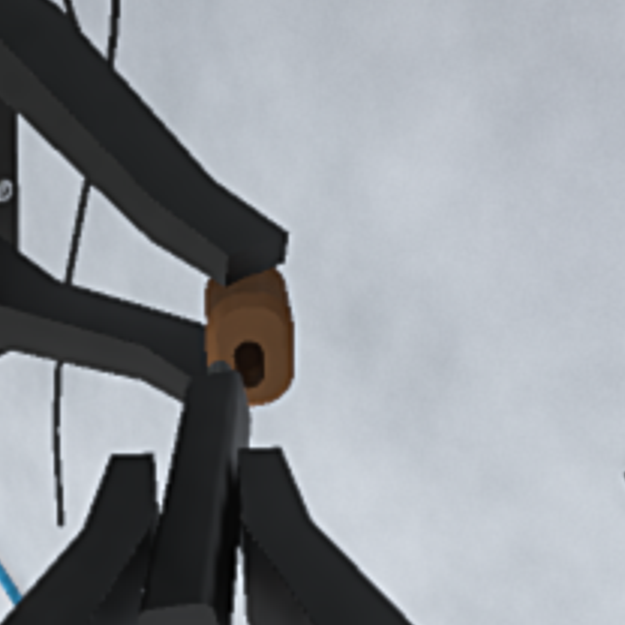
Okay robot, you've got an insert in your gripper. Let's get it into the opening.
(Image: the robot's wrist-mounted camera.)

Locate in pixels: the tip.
(222, 381)
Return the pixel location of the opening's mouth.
(249, 365)
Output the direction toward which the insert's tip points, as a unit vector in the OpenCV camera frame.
[0.08, -0.51, 0.86]
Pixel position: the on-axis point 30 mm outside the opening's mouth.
(259, 465)
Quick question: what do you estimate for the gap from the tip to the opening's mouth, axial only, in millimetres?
10.3 mm
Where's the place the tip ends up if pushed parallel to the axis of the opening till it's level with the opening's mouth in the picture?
(220, 351)
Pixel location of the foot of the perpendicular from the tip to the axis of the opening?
(252, 395)
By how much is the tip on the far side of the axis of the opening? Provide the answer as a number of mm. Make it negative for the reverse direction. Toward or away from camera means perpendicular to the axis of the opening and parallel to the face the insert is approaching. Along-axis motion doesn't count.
-2.8
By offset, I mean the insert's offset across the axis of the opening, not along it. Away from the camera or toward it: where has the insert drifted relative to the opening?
Toward it
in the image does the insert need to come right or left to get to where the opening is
right
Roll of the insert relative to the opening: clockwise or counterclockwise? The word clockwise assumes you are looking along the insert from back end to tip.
Counterclockwise
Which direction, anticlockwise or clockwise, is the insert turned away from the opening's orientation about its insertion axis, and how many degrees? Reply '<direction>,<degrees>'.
anticlockwise,10
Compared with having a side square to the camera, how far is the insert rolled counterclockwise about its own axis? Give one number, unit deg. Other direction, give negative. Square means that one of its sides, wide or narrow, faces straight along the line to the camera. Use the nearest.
20
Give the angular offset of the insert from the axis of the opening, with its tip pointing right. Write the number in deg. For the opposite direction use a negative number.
5
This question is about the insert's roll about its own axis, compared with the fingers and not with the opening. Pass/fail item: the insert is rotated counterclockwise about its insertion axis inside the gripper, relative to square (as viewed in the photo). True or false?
True
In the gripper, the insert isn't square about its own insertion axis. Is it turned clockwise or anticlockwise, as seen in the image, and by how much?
anticlockwise, 10°
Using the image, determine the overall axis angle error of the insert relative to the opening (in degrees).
5°
